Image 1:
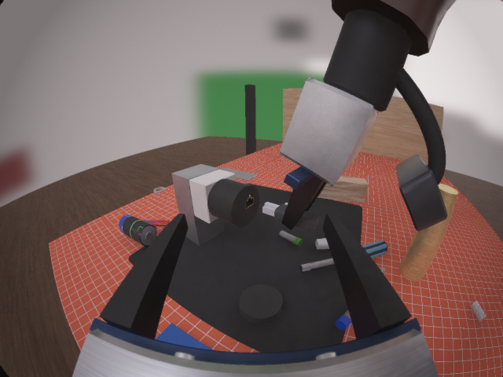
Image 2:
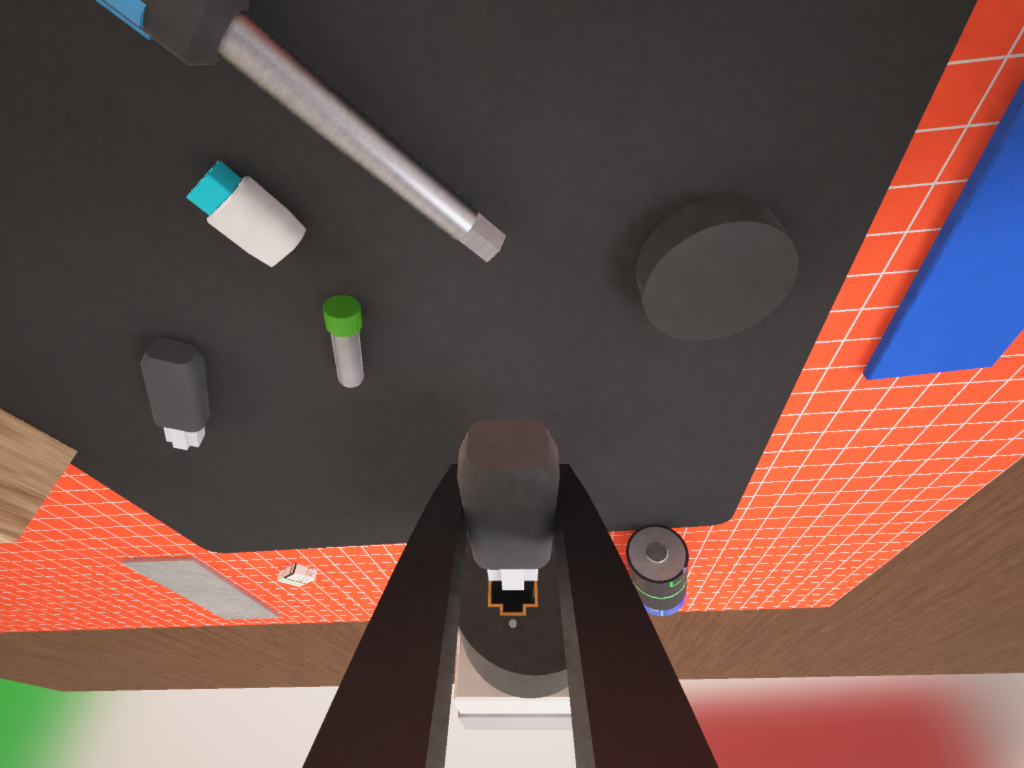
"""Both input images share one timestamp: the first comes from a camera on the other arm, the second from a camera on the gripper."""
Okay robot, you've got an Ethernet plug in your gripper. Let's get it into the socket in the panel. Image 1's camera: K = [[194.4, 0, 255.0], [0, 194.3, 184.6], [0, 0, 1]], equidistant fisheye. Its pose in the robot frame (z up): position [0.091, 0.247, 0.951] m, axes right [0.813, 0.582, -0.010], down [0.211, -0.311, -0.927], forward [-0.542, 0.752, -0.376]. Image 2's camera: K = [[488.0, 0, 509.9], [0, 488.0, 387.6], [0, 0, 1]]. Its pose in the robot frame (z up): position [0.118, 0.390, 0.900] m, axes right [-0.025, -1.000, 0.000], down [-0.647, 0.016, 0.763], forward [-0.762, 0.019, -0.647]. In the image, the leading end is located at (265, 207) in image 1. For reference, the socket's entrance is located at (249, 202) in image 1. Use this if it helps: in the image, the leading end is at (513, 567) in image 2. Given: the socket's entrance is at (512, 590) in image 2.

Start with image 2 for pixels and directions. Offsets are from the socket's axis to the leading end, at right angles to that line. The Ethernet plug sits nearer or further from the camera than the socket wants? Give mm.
Nearer, 1.0 mm.
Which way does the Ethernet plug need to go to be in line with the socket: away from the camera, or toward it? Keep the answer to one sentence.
It needs to go away from the camera.
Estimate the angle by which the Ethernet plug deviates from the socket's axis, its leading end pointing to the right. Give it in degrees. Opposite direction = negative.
1
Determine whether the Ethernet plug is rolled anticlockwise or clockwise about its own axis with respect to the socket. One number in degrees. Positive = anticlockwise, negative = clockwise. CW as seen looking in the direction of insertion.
0
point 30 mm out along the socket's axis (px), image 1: (273, 210)
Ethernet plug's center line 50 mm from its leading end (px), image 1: (311, 221)
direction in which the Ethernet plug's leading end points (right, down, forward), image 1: [-0.81, -0.21, 0.55]
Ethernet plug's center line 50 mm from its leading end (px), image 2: (508, 458)
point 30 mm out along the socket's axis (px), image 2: (513, 547)
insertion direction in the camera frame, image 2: [0.00, 0.65, 0.76]
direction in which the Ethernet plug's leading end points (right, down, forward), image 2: [0.02, 0.64, 0.77]
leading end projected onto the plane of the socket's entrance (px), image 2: (512, 594)
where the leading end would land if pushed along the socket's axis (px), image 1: (249, 202)
